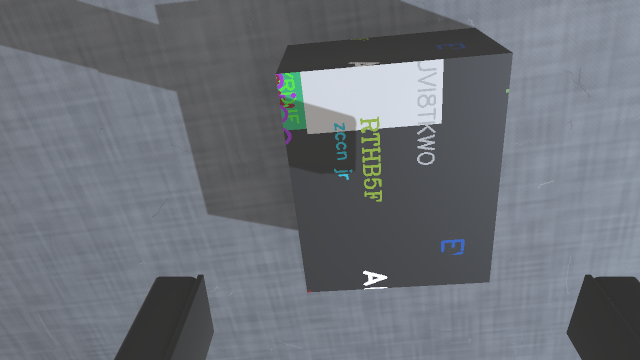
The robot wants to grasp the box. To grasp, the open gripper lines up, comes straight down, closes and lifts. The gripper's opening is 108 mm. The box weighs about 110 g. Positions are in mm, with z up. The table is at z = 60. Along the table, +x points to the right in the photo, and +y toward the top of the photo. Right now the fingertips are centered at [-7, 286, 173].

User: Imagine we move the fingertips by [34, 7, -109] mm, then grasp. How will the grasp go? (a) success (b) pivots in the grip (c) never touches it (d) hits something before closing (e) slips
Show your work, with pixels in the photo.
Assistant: Open fingertips: [327, 138] and [545, 136]
Their height above the table: 4 mm
Way in: a finger hits the box at [295, 201].
Answer: d

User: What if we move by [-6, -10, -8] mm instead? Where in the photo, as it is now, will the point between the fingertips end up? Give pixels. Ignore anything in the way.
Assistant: [365, 309]

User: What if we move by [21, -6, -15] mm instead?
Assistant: [444, 286]
